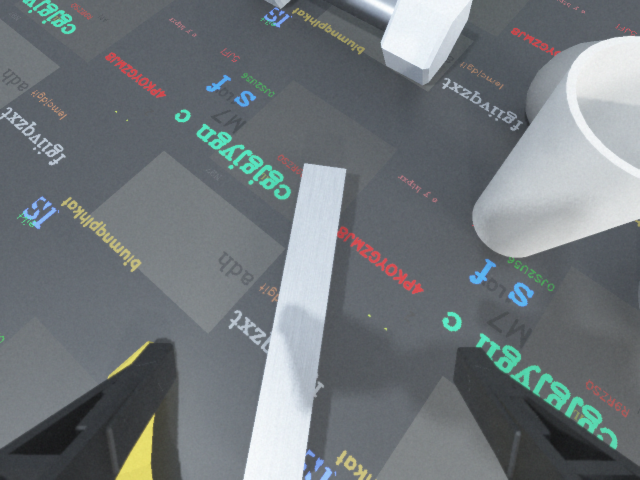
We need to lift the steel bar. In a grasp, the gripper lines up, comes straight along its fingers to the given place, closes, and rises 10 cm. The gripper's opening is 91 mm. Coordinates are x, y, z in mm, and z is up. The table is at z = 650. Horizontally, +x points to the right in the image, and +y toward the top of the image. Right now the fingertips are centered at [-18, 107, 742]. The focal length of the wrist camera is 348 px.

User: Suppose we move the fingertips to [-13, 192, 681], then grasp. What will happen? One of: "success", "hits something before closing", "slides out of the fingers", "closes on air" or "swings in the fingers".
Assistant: closes on air

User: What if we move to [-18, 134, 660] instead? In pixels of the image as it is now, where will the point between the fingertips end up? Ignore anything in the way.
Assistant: [315, 313]

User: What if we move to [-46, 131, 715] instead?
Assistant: [247, 302]
